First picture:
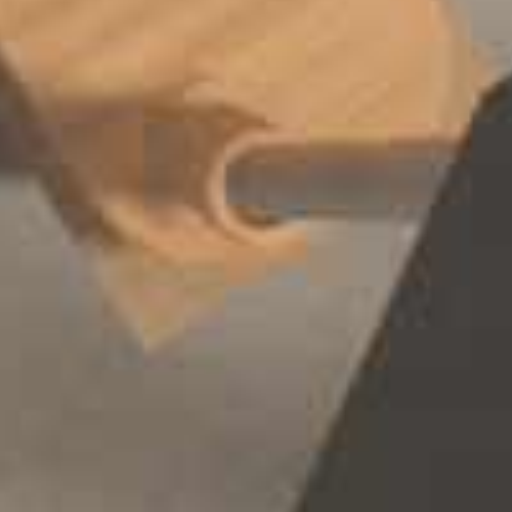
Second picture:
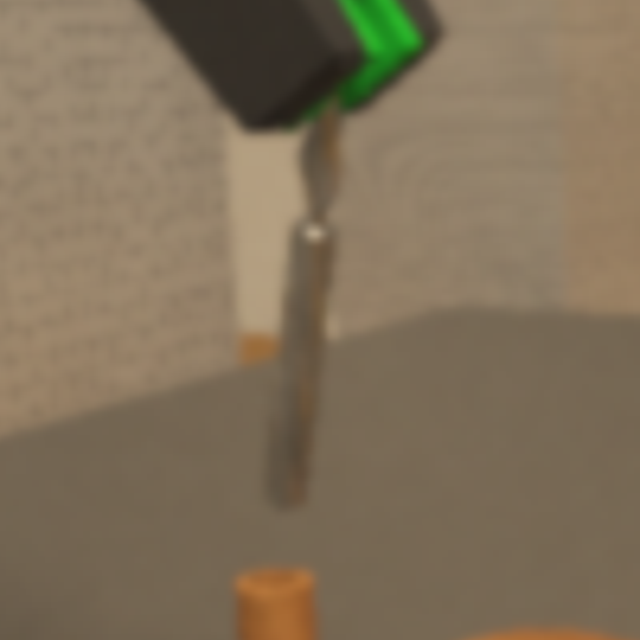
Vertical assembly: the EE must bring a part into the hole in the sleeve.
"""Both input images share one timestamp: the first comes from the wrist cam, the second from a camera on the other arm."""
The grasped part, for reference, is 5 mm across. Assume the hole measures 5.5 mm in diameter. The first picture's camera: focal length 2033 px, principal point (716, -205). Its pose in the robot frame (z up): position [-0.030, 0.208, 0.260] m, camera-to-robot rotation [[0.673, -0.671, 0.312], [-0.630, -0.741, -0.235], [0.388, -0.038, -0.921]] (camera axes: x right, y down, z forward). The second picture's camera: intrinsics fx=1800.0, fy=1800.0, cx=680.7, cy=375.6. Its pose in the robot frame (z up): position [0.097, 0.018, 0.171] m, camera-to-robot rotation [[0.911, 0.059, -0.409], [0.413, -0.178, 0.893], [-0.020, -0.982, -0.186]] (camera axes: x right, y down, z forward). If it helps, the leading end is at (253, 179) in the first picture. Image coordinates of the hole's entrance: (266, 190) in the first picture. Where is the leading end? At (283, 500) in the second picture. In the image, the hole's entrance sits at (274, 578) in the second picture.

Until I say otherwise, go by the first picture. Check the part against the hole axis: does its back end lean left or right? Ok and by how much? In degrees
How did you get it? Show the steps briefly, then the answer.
Leading end at (253, 179)
20 mm back along its center line: (400, 181)
If it were straight, that would be at (315, 226)
The difference has a component of 88.8 px right
At about 16.86 px/mm, that's 88.8 / 16.86 = 5.3 mm
Its back end leans asin(5.3 / 20) = 15° that way, so its leading end points left
Final answer: right, 15 degrees

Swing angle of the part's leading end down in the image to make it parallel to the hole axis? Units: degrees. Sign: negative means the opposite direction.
-6

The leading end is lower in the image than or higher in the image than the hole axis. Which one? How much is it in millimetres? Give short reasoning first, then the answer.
Leading end at (253, 179), hole at (266, 190)
Gap along the axis ≈ 8.1 mm
Pushed straight in, it lands at (233, 164)
Its miss has a component of 28.4 px up in the image
Scale that way ≈ 14.17 px/mm
Offset = 28.4 / 14.17 = 2.0 mm
Final answer: higher, 2.0 mm
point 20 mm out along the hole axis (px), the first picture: (326, 235)
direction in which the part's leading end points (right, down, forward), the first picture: [-0.61, 0.14, 0.78]
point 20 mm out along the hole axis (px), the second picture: (262, 402)
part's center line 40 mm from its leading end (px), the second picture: (322, 159)
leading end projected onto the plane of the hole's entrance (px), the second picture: (288, 570)
